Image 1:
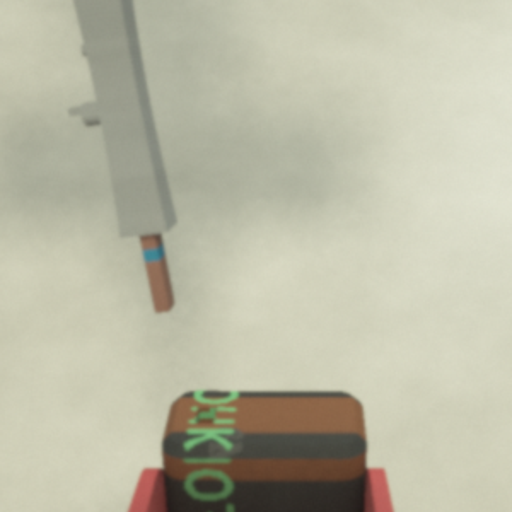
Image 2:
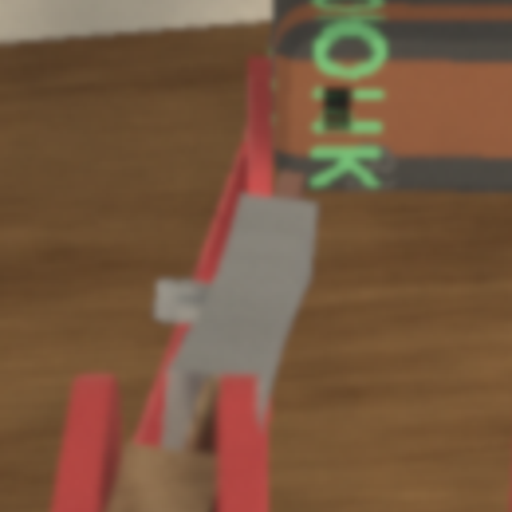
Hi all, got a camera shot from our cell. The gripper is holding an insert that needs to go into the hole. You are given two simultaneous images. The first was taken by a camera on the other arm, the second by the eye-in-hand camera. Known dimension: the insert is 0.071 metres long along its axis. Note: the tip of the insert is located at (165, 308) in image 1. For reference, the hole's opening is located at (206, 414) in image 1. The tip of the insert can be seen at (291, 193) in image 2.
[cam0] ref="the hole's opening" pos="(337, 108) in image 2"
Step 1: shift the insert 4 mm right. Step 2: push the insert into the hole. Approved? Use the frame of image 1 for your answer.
No. Tilt the insert's back end 6.9 deg right and 9.5 deg towards the camera, pivoting on its tip. Twist it 3.7 deg counterclockwise, as seen from its back end. Then make that move, and guide it straight in.
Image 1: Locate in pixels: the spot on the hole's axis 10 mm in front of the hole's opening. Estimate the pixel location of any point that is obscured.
(202, 347)
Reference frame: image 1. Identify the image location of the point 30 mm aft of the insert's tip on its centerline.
(115, 57)
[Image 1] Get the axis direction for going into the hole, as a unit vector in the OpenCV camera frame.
[0.00, 0.88, 0.48]
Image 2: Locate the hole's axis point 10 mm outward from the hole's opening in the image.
(342, 161)
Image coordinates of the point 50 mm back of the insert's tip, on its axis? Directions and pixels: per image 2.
(190, 478)
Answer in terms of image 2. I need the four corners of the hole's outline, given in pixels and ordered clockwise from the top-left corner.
(323, 87), (352, 87), (350, 130), (322, 130)
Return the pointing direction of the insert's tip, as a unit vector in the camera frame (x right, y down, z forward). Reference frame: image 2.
[0.15, -0.29, 0.94]
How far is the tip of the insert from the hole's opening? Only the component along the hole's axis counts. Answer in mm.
15 mm
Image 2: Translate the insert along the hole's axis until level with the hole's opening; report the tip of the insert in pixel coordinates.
(286, 109)
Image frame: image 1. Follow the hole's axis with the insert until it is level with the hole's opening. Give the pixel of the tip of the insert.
(173, 414)
